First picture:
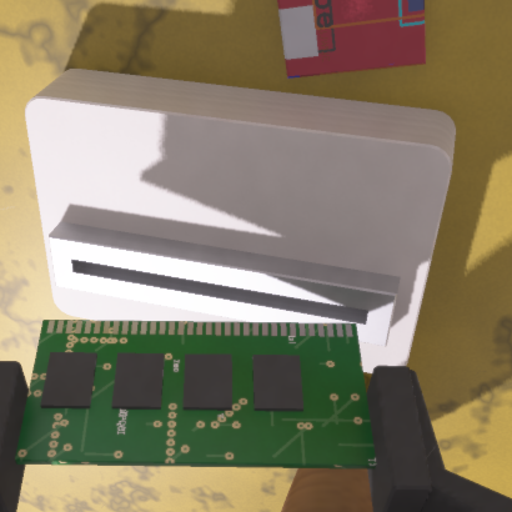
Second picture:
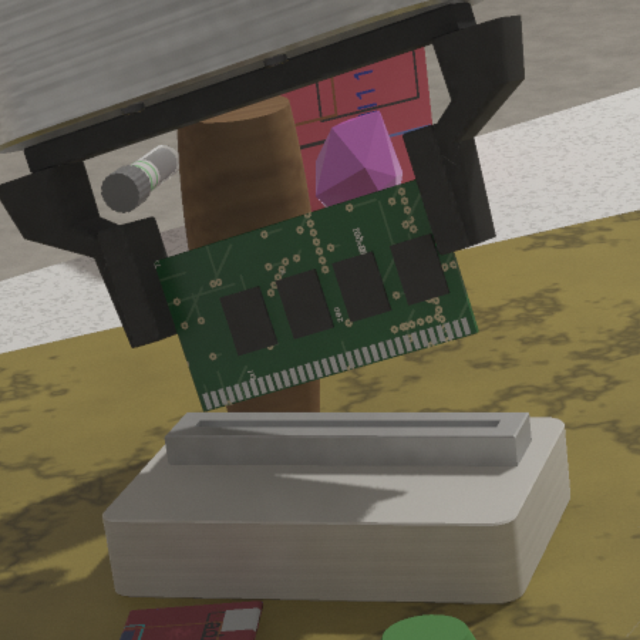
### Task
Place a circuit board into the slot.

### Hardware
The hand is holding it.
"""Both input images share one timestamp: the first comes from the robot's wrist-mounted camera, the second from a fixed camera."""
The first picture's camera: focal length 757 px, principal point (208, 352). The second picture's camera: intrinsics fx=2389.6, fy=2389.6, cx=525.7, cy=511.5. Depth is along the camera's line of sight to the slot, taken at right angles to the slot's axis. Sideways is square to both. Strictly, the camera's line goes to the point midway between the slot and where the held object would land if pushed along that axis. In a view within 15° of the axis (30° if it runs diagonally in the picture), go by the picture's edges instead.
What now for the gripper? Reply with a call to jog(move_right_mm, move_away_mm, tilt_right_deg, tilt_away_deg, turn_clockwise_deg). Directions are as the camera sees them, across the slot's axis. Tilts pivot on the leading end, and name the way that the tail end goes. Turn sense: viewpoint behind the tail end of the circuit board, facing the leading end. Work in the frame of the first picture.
jog(-0.5, -0.5, -18, -5, -1)
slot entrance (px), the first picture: (213, 290)
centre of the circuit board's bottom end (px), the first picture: (199, 323)
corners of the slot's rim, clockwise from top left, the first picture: (70, 258), (368, 310), (366, 324), (72, 272)
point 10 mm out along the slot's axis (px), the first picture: (200, 315)
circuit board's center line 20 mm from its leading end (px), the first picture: (197, 398)
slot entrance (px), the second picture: (345, 423)
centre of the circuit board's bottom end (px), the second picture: (338, 373)
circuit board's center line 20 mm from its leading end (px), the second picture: (310, 286)
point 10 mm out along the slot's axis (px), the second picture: (340, 381)
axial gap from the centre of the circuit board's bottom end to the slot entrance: 0.0118 m
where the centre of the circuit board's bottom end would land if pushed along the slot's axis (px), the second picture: (345, 422)
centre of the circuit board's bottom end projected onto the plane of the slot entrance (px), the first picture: (214, 293)
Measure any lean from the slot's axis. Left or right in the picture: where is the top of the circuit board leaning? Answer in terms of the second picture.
Left
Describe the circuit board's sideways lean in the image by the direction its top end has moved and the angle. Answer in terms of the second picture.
Left, 11°
